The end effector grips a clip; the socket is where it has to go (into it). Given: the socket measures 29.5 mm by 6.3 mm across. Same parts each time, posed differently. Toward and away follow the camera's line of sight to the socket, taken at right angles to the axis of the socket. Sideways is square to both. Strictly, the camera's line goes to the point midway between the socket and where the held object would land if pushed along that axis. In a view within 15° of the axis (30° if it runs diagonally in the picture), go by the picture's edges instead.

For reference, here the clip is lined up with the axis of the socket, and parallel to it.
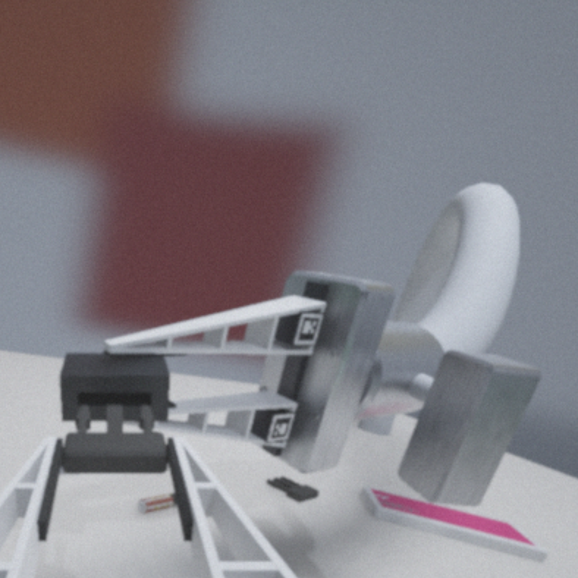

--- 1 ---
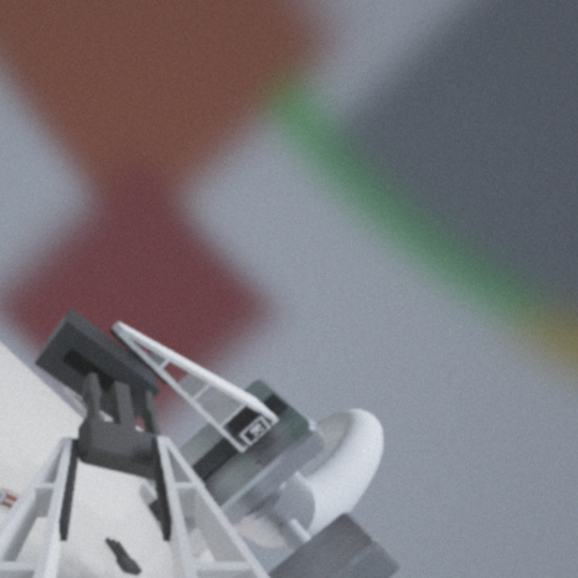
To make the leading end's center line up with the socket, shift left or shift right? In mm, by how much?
Left, 7 mm
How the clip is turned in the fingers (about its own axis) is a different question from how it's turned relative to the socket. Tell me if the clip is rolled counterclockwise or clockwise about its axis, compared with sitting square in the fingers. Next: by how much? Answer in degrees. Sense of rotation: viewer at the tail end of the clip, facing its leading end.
Clockwise, 28°
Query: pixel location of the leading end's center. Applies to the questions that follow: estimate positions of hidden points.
(118, 387)
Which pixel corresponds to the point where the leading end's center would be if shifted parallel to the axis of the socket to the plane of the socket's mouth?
(117, 383)

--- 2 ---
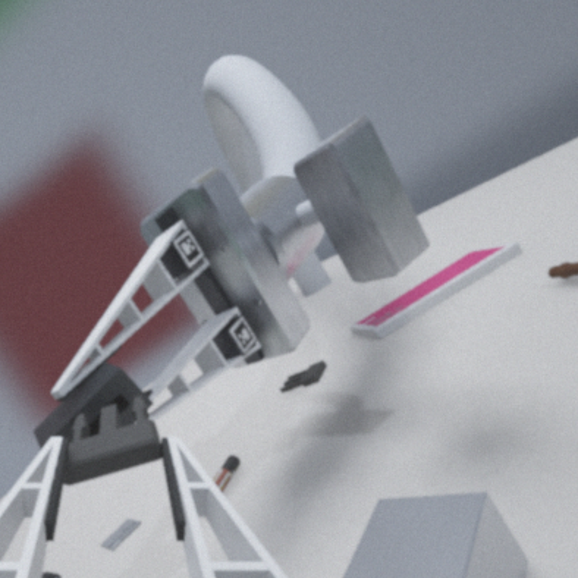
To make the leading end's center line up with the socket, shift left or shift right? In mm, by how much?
Left, 3 mm
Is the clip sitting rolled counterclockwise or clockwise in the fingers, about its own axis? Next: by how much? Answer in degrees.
Counterclockwise, 19°
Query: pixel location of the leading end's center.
(110, 411)
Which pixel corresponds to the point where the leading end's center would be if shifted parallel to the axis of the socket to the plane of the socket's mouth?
(107, 409)

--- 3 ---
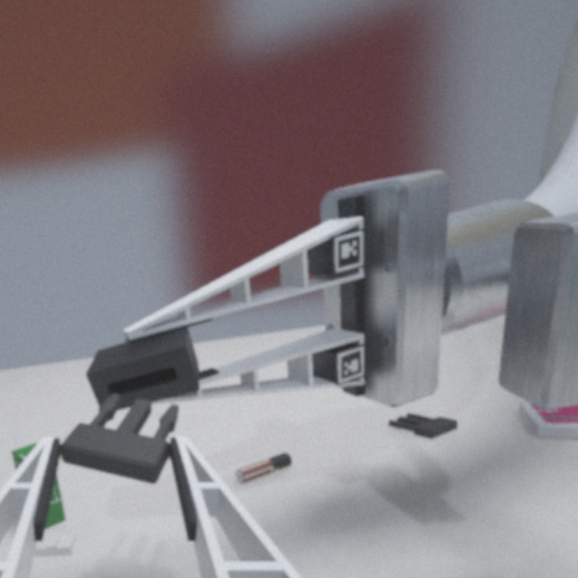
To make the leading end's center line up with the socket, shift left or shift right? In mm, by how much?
Left, 3 mm
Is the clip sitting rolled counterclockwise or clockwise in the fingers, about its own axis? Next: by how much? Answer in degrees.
Counterclockwise, 2°
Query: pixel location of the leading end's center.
(144, 404)
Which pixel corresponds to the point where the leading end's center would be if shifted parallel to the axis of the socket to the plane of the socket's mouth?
(150, 379)

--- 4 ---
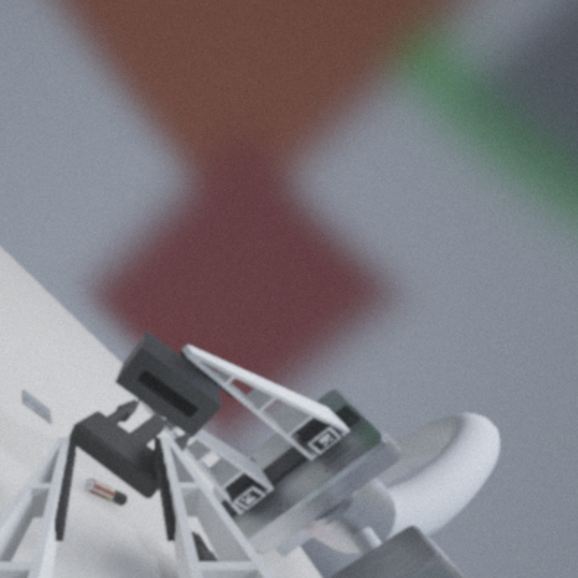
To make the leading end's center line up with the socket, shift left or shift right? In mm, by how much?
Right, 2 mm
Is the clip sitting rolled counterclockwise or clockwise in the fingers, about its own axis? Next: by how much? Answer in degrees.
Clockwise, 26°
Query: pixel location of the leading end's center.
(158, 422)
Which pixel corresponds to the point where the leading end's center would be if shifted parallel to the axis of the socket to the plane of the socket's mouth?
(163, 391)

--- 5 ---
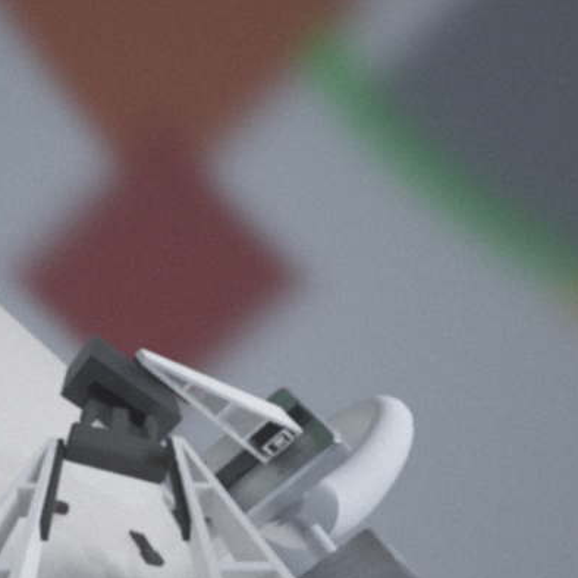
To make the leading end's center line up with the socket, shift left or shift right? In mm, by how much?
Right, 1 mm
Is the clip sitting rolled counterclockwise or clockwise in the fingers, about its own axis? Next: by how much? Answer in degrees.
Clockwise, 15°
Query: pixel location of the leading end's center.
(119, 413)
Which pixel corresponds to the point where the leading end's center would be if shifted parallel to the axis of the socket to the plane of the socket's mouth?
(119, 411)

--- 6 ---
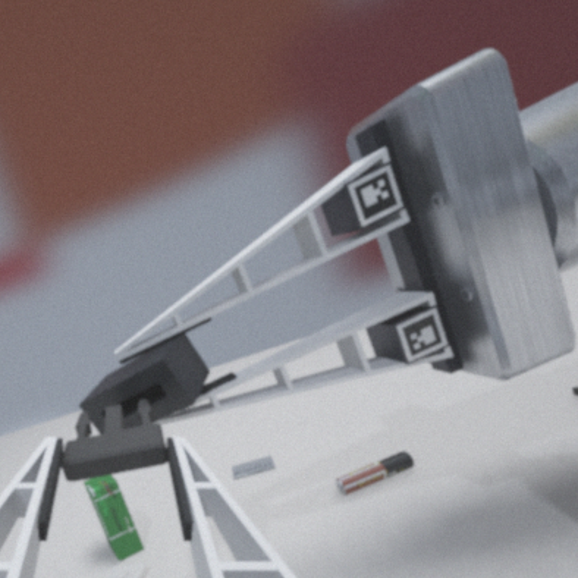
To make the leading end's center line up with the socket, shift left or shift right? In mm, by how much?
Right, 4 mm
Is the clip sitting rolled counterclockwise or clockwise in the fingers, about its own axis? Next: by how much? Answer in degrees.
Counterclockwise, 13°
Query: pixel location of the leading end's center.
(114, 411)
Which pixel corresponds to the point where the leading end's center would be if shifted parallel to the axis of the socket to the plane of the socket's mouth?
(119, 404)

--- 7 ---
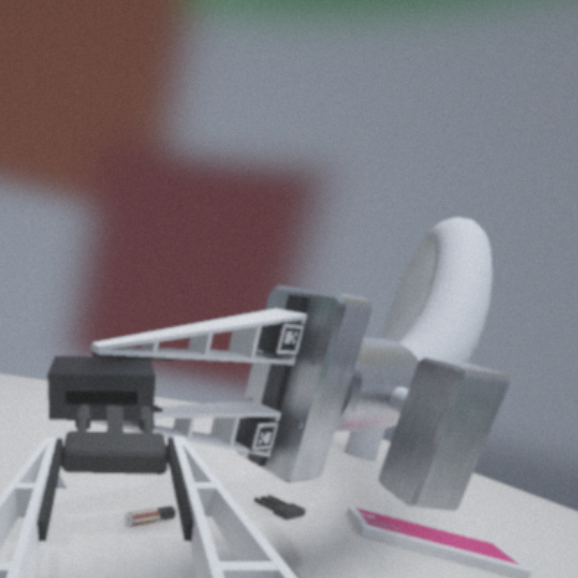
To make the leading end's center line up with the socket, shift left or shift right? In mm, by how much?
Left, 5 mm
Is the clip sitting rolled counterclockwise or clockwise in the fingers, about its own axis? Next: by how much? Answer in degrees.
Clockwise, 2°
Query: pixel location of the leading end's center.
(114, 411)
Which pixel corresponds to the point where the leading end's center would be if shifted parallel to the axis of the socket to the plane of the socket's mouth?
(114, 397)
